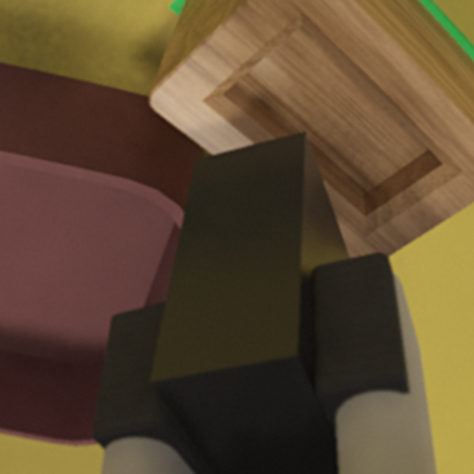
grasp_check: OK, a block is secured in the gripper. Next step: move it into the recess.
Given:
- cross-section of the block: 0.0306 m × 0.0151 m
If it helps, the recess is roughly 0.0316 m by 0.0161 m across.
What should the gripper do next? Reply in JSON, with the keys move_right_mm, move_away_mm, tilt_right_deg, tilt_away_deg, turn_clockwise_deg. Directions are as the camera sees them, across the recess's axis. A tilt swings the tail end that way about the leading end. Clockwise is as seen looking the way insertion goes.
{"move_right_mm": 7.1, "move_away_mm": -7.9, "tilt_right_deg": 0, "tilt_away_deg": -1, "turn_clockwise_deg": -27}
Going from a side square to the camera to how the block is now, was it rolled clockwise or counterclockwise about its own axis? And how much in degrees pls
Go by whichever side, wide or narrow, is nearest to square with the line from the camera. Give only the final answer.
Counterclockwise, 20°
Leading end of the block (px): [285, 231]
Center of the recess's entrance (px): [336, 135]
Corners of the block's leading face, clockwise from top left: [195, 159], [305, 131], [362, 295], [269, 313]
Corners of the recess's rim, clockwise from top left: [220, 101], [301, 31], [444, 171], [365, 224]
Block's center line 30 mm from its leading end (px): [275, 398]
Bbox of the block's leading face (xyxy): [195, 131, 362, 313]
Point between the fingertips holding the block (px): [272, 342]
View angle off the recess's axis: 32°
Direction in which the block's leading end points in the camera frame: [0.05, -0.80, 0.60]
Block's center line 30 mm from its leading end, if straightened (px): [275, 396]
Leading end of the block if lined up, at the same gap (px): [338, 187]
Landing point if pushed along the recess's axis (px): [288, 176]
